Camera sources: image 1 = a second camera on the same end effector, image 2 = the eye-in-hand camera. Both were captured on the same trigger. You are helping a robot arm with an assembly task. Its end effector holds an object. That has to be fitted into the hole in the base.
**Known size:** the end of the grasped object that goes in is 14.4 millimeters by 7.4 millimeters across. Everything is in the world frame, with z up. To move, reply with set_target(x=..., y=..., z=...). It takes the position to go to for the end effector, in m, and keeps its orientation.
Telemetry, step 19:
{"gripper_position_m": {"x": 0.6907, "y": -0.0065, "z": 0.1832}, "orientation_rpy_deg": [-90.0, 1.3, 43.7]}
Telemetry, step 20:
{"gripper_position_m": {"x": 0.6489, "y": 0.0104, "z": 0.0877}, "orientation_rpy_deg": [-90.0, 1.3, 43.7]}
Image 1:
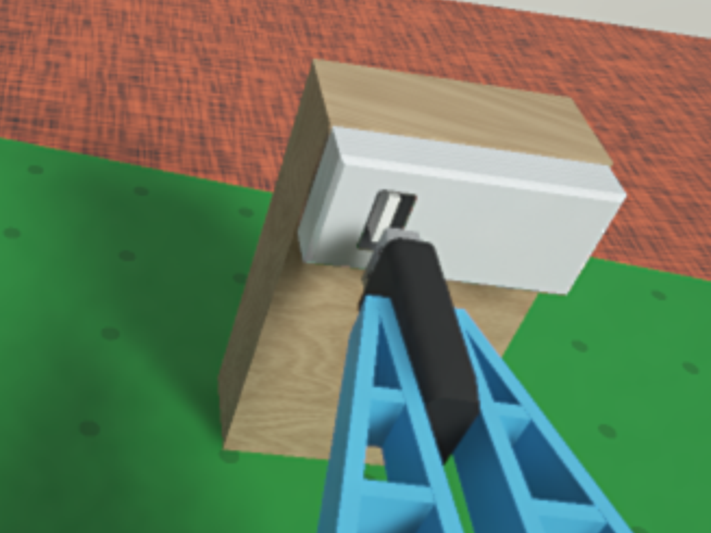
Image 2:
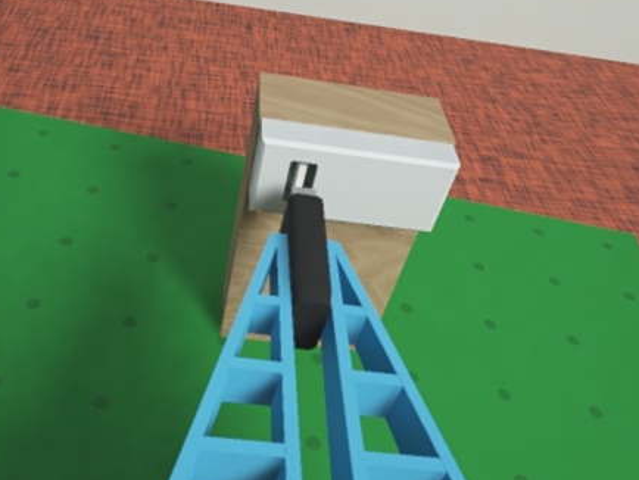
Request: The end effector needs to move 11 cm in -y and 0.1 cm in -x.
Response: set_target(x=0.6479, y=-0.0996, z=0.0877)

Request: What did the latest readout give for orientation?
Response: [-90.0, 1.3, 43.7]
